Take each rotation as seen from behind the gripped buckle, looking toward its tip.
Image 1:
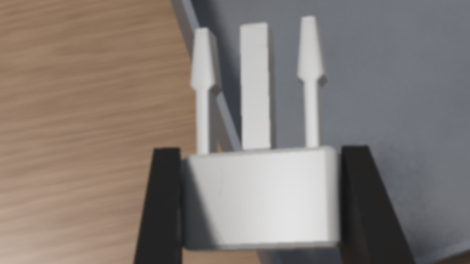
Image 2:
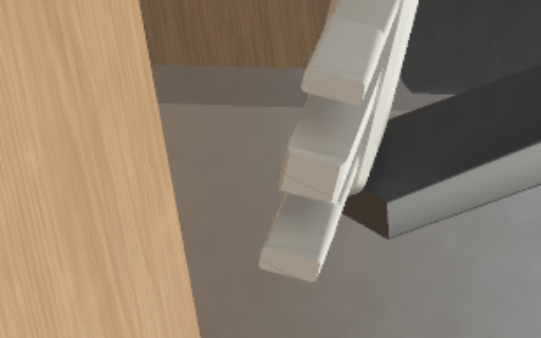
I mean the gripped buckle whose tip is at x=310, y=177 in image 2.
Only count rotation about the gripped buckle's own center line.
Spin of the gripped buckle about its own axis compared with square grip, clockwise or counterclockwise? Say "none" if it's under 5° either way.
counterclockwise
